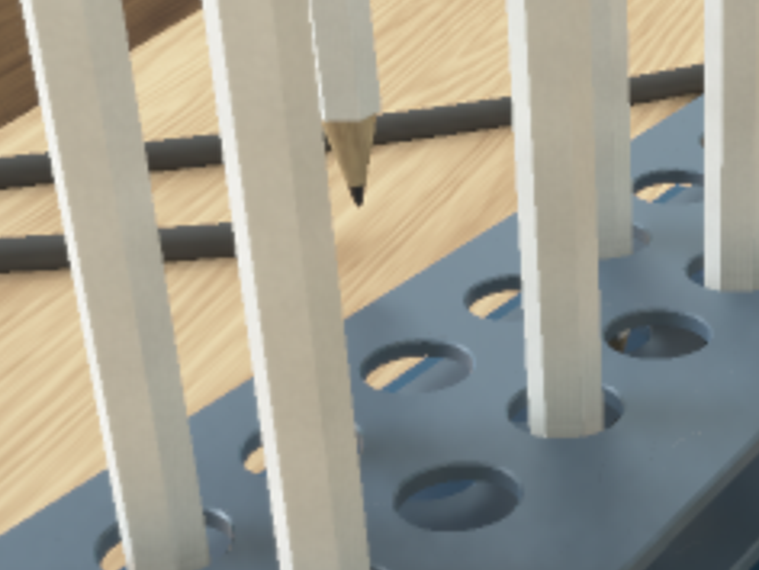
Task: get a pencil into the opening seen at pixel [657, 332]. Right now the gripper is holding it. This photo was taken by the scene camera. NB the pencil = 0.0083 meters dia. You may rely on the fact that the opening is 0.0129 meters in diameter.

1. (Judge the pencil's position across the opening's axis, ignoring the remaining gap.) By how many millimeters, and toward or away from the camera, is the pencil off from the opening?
17.0 mm away from the camera.
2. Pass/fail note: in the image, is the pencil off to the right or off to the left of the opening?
Off to the left
